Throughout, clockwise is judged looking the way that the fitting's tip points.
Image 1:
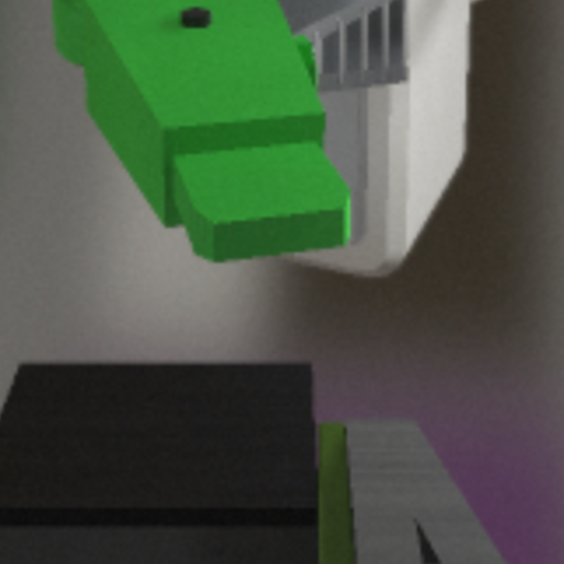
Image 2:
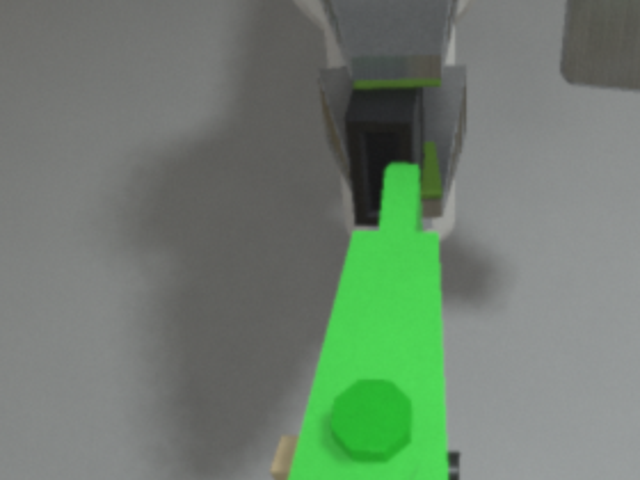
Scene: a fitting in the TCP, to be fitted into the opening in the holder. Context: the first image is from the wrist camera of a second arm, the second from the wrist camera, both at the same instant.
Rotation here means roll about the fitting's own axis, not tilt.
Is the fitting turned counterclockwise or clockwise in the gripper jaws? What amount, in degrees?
0 degrees
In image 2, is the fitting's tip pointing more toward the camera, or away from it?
Away
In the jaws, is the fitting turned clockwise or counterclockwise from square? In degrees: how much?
0 degrees
